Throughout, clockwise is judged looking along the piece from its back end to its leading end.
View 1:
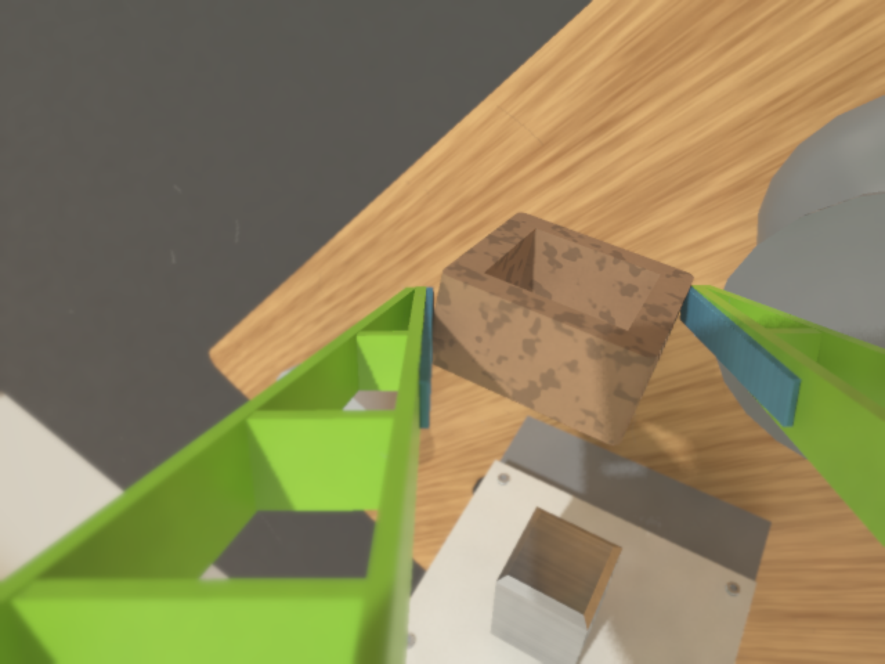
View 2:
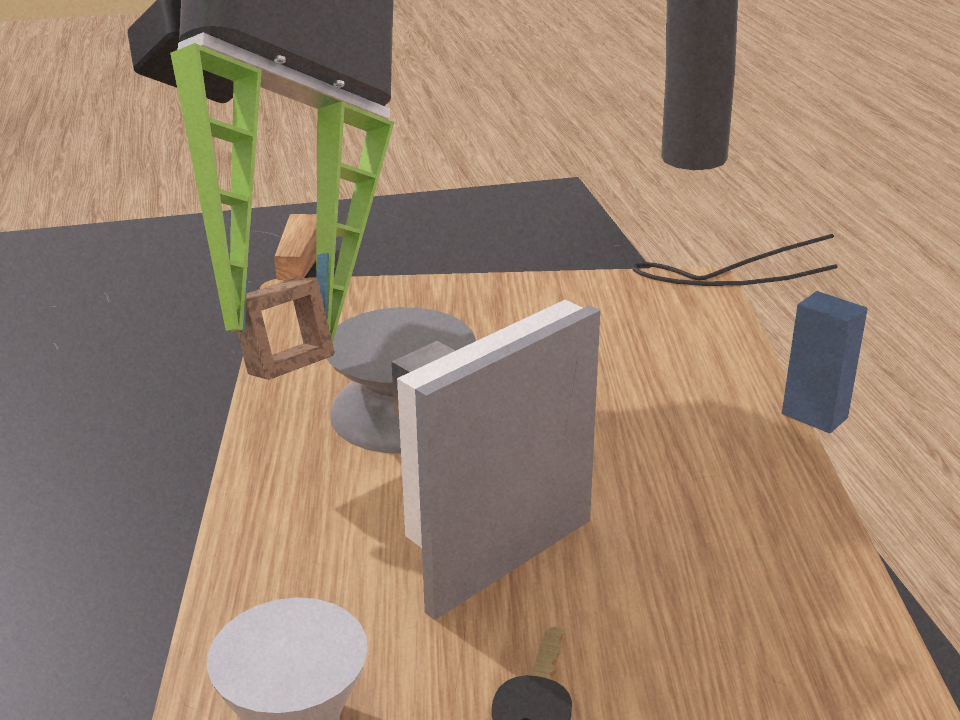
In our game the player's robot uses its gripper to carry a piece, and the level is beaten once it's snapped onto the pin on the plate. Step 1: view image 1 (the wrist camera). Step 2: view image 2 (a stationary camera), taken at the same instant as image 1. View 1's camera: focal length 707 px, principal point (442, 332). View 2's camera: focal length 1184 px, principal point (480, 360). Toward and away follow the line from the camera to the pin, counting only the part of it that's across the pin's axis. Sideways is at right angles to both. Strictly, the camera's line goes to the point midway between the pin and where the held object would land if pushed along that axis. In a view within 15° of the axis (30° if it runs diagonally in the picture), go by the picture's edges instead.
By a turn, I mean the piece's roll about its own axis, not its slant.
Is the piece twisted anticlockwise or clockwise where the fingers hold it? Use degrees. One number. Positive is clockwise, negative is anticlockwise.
27
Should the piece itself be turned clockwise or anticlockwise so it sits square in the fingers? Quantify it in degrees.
27° anticlockwise
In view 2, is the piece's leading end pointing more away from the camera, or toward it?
Toward
